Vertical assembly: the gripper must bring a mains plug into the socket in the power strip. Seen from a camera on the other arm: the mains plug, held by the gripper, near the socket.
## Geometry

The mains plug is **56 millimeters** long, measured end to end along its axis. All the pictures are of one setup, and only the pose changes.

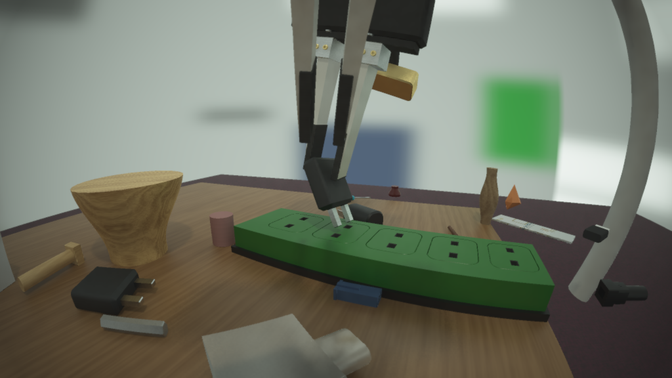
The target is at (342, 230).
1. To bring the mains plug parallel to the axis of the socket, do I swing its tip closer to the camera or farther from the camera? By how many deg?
17° farther
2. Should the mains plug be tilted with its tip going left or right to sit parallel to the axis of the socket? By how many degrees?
22° left
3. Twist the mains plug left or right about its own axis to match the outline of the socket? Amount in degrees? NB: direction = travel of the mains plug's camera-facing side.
0°
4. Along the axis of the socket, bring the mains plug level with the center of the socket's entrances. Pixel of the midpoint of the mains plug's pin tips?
(344, 228)

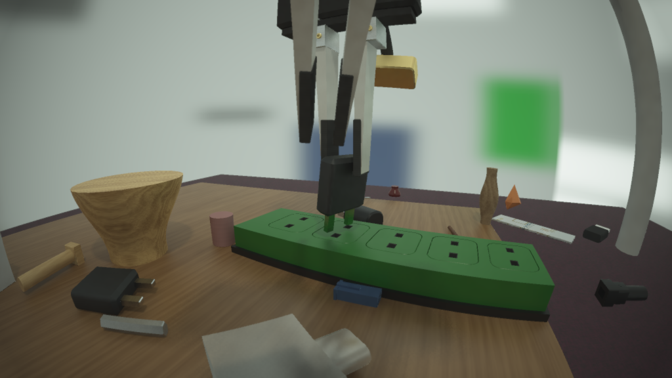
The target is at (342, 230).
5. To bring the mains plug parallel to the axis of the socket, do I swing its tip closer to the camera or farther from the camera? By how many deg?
6° closer
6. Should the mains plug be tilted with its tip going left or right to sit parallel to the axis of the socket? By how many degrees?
5° right
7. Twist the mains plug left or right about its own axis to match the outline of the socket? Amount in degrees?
18° right
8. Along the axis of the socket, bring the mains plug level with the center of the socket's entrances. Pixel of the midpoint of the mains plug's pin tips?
(338, 232)

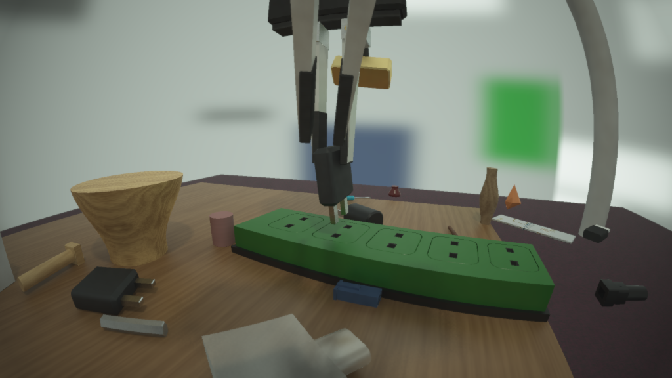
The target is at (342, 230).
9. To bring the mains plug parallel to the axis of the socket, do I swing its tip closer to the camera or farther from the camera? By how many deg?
1° closer
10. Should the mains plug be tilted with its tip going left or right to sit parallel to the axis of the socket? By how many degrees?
7° left
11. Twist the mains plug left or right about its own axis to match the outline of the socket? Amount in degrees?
5° left
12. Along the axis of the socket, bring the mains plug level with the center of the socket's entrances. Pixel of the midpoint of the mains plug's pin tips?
(339, 230)

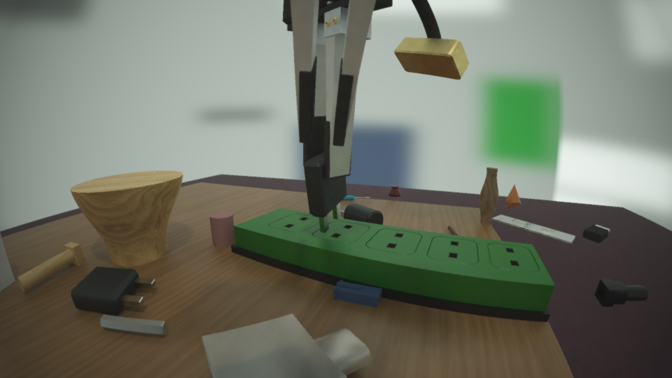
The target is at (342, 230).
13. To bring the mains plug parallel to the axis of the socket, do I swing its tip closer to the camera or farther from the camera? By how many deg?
10° closer
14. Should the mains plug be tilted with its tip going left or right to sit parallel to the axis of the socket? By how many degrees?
5° left
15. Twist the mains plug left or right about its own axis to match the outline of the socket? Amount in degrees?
1° left
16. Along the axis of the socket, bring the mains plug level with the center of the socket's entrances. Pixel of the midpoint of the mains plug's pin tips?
(331, 230)

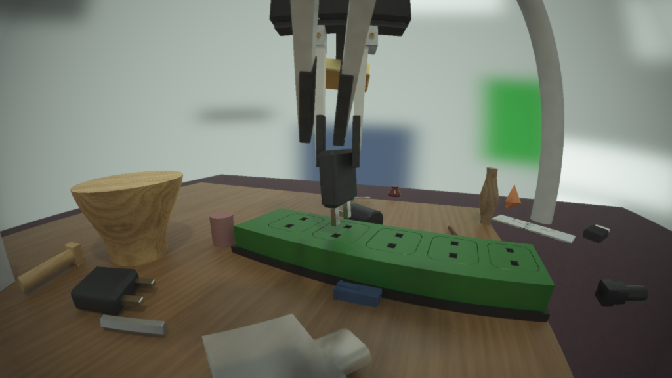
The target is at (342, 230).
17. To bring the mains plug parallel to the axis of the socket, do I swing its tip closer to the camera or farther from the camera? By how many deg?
2° farther
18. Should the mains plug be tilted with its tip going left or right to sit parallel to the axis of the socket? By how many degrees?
4° left
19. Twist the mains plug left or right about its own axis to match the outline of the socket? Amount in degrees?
1° left
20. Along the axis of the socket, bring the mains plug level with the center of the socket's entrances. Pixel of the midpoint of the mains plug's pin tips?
(341, 229)

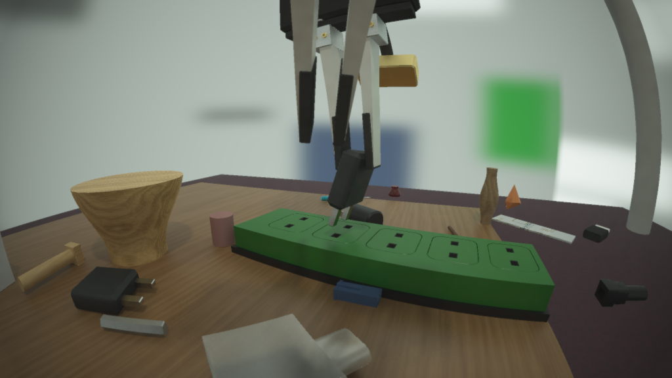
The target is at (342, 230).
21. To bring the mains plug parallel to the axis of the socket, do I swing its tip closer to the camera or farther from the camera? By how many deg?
3° closer
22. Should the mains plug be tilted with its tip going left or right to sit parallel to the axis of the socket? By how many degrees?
17° right
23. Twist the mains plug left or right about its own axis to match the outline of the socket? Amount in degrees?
0°
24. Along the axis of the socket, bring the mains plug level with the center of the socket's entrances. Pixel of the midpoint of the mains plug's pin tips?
(338, 232)

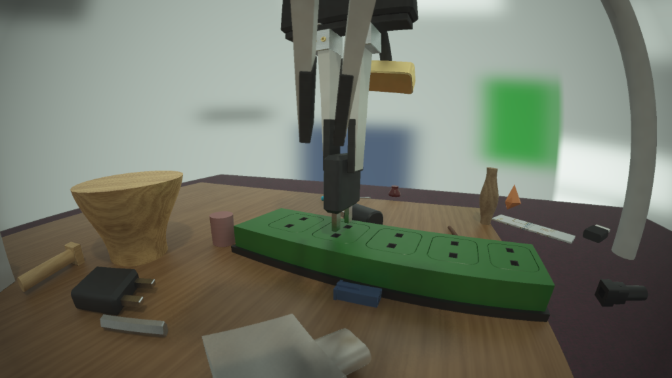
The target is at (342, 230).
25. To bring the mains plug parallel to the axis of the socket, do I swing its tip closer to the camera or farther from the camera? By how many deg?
0°
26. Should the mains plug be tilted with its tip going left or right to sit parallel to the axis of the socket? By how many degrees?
0°
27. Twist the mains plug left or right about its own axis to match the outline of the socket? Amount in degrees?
0°
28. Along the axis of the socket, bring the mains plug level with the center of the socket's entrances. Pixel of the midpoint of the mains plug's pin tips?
(342, 230)

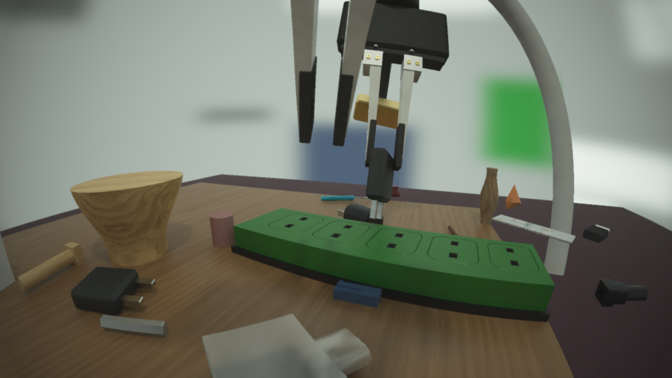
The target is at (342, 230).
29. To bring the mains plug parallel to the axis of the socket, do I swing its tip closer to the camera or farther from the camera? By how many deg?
16° farther
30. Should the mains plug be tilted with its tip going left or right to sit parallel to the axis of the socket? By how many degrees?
5° right
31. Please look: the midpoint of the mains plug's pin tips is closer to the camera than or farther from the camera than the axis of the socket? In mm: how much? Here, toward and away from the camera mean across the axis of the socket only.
14.6 mm farther
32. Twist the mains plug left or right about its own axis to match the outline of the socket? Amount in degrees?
3° left
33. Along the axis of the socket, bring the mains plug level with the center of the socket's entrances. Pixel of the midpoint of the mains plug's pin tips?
(375, 226)
